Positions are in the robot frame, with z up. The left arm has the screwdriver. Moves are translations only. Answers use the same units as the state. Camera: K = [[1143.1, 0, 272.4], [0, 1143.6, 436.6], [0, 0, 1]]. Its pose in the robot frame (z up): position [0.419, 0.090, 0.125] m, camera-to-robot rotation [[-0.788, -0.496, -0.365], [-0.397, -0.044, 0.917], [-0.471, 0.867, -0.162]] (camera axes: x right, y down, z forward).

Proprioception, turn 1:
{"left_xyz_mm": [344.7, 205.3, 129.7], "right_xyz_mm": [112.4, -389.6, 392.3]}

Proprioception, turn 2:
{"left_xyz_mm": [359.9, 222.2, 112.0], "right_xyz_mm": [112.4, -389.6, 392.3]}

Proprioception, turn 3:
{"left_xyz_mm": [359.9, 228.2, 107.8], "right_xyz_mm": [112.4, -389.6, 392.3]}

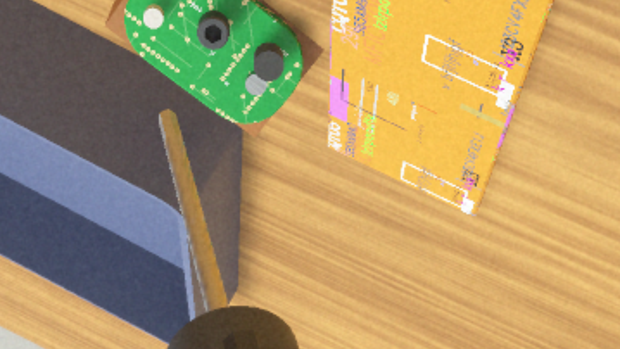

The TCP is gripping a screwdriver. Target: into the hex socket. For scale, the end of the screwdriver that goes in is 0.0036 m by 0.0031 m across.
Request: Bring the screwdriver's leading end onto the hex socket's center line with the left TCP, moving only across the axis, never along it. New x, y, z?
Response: [356.5, 222.8, 101.2]
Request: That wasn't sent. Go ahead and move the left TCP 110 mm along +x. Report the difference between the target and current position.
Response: [110.0, 0.0, 0.0]
